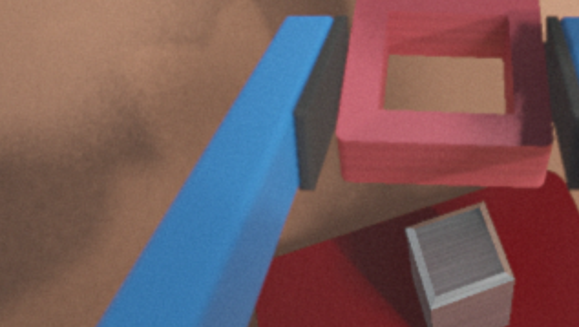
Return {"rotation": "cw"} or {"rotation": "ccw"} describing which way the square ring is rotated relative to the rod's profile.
{"rotation": "cw"}

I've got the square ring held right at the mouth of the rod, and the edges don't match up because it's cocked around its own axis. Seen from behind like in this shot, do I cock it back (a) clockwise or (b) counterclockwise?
b

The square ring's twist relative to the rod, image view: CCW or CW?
CW

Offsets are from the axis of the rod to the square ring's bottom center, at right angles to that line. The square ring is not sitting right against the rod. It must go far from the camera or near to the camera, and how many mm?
Near to the camera, by 5 mm.

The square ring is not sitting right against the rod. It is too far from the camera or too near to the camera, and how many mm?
Too far from the camera, by 5 mm.

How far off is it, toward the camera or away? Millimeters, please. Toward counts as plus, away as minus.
-5 mm

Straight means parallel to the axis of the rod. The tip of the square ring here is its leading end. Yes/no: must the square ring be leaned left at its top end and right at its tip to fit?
yes

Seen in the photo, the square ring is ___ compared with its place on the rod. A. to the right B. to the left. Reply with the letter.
B

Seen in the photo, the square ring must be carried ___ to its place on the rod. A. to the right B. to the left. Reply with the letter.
A

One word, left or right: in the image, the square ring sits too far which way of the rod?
left

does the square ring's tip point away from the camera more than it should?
no
